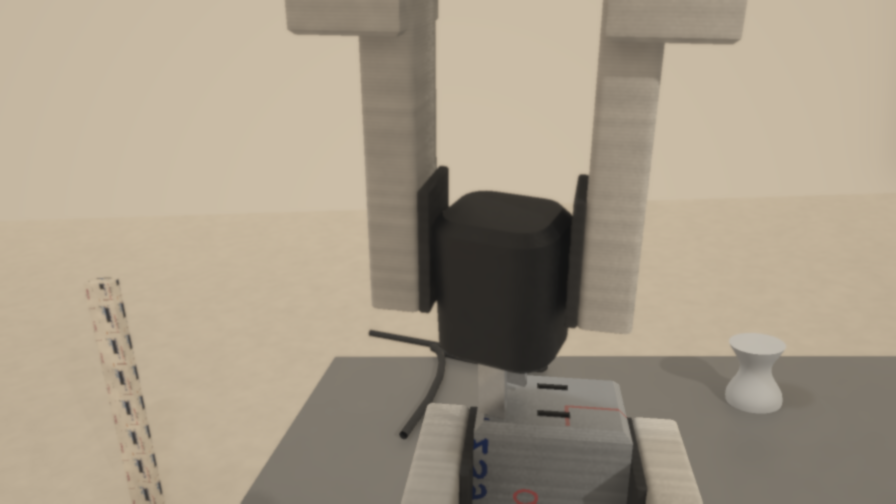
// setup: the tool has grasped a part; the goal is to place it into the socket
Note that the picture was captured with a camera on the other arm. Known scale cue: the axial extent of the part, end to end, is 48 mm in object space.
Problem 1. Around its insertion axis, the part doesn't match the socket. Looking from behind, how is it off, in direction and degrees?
Clockwise by 20°
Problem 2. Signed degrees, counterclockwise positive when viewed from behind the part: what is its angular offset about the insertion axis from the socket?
-20
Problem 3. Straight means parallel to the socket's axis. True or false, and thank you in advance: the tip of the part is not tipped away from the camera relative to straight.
False
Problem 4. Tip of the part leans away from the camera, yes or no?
Yes
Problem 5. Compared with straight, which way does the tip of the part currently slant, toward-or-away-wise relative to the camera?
Away from the camera
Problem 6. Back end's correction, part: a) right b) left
a
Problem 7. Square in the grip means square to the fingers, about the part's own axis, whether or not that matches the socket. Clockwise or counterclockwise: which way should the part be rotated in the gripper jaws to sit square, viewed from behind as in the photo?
Counterclockwise
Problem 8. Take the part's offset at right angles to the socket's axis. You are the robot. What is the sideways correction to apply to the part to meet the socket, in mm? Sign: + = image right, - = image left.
+11.6 mm
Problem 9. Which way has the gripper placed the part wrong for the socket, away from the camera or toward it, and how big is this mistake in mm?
Toward the camera, 3.2 mm.
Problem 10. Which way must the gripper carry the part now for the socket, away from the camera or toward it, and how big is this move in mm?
Away from the camera, 3.2 mm.
